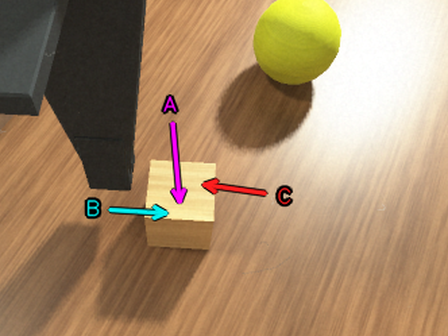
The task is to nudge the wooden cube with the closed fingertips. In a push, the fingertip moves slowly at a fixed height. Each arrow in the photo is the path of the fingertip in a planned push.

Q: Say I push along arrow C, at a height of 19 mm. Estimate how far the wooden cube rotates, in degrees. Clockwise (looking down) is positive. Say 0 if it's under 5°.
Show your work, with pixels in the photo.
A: The push goes from (264, 193) to (205, 184).
In the photo, it goes mostly left.
The center of mass is at (180, 205).
The push's line passes above the center of mass.
Pushing left, above the center of mass, turns it counterclockwise.
Answer: -9
